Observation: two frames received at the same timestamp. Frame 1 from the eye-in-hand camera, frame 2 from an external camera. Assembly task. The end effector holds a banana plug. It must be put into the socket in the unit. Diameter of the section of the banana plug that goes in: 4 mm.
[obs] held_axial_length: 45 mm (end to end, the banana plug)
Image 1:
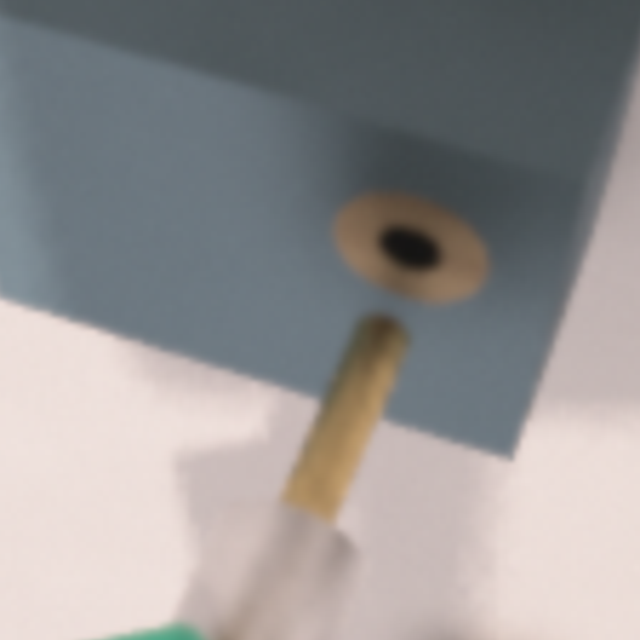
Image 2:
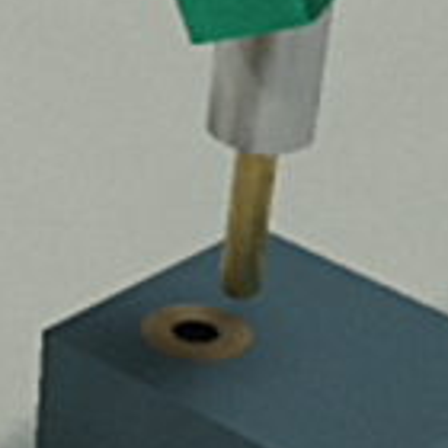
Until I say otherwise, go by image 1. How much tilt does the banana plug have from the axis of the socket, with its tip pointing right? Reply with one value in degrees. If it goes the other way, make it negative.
1
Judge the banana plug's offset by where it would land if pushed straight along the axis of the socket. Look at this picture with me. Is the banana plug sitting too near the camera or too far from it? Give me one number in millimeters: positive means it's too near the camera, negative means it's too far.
-6 mm
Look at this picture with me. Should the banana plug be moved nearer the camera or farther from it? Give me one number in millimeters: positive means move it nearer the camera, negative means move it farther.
+6 mm
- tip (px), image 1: (386, 325)
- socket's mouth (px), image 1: (410, 248)
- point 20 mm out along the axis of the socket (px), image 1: (310, 497)
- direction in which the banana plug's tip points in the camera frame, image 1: [0.38, -0.84, 0.39]
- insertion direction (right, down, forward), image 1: [0.36, -0.84, 0.41]
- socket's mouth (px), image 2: (195, 332)
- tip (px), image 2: (238, 292)
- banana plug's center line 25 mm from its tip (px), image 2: (268, 63)
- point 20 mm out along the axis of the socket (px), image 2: (211, 149)
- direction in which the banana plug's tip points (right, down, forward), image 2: [-0.03, 0.89, 0.46]
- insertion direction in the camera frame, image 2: [0.00, 0.89, 0.46]
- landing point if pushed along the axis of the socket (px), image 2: (236, 314)
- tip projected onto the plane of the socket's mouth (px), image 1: (397, 298)
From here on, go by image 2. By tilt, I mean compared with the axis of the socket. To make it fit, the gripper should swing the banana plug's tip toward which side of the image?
Right
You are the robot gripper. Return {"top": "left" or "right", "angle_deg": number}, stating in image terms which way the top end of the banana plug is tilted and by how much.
{"top": "right", "angle_deg": 2}
